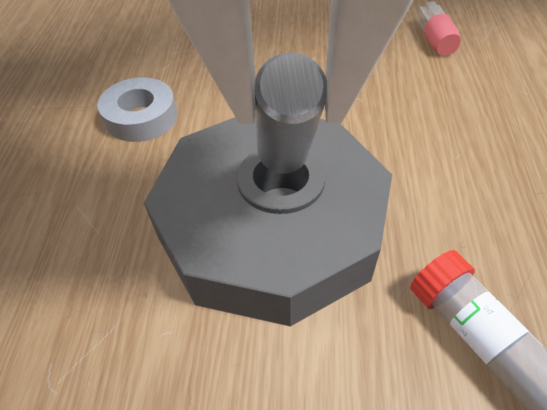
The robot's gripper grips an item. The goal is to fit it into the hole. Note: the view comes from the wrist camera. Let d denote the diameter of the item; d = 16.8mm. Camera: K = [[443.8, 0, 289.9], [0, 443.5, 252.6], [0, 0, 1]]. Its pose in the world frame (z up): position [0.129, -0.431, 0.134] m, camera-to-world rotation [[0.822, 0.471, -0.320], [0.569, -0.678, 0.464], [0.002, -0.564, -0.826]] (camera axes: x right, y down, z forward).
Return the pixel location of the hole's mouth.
[280, 174]

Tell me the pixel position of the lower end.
[283, 149]

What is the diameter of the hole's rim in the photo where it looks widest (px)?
56

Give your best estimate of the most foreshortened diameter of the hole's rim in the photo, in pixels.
41

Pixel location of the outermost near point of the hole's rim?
[281, 195]

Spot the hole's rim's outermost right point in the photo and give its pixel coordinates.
[309, 174]

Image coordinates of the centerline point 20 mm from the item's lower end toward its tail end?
[286, 126]

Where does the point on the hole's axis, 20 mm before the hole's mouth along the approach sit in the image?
[279, 128]

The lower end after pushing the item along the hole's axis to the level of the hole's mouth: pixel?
[283, 173]

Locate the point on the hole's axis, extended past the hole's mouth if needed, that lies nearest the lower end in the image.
[280, 150]

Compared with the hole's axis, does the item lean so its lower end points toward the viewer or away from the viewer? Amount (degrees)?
29 degrees away

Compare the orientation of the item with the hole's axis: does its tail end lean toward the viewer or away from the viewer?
Toward

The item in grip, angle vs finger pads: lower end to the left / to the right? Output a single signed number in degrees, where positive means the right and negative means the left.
-3

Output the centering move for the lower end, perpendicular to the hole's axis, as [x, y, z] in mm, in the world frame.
[-0.5, -1.0, 0.0]

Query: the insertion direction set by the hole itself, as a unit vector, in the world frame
[0.00, 0.00, -1.00]

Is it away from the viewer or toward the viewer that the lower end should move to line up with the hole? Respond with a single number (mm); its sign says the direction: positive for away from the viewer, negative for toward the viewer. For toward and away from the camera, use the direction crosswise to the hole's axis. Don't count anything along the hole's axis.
-0.5

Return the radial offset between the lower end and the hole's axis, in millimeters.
1.1
